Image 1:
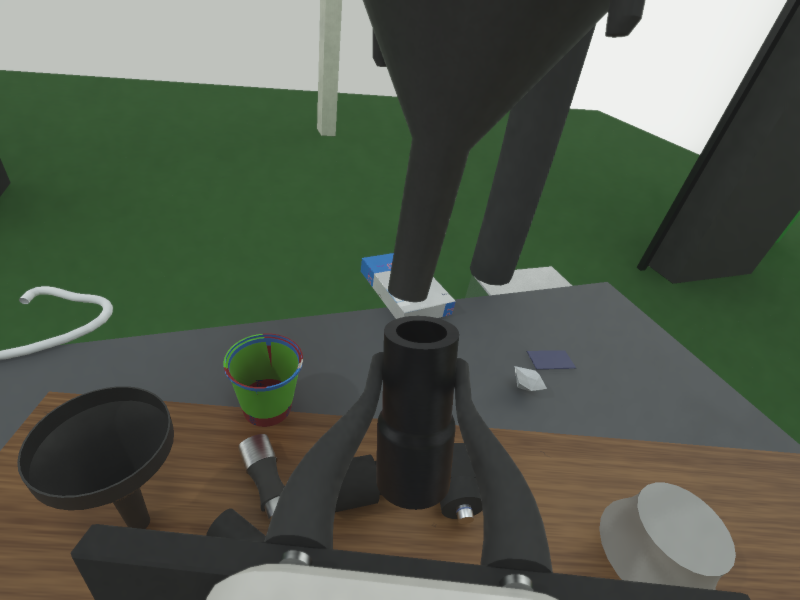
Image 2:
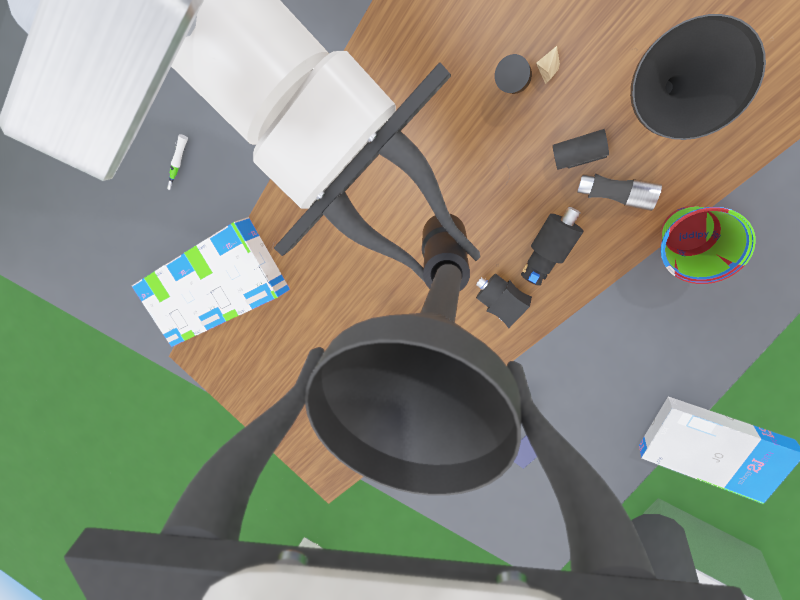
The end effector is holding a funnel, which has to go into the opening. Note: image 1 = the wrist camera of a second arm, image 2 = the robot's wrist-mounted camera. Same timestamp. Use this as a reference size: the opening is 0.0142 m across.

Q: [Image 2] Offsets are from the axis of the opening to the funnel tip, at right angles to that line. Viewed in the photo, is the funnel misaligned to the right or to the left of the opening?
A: Right
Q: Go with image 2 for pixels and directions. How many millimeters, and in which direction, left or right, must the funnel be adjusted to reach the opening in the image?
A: 1 mm, left
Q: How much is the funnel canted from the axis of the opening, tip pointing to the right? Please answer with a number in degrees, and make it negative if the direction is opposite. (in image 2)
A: 9
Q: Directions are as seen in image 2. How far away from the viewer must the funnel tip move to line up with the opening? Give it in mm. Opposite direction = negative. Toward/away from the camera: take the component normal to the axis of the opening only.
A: 5
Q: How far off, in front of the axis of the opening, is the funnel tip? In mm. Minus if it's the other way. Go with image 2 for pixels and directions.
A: 5
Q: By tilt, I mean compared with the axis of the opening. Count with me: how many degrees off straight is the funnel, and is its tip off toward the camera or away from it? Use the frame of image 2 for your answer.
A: 4 degrees, toward the camera.
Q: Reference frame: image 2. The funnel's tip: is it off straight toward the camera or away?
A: Toward, by 4°.
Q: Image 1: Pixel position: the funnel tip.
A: (407, 292)
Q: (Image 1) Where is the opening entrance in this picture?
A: (421, 331)
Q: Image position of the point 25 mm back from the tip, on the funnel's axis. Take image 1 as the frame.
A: (428, 198)
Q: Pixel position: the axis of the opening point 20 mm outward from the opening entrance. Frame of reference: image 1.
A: (425, 262)
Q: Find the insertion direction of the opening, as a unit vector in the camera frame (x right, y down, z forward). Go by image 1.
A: [-0.03, 0.93, 0.38]
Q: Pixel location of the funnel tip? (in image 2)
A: (448, 275)
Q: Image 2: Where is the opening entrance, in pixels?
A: (446, 274)
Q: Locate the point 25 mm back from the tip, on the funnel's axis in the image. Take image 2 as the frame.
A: (439, 308)
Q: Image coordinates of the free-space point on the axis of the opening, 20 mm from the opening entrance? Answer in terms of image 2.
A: (447, 295)
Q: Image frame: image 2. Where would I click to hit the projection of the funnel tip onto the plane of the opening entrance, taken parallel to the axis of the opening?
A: (448, 263)
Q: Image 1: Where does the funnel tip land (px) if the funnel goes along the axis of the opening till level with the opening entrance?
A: (405, 335)
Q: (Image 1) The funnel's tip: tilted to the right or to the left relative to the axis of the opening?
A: left
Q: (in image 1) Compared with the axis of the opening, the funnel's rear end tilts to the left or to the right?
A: right
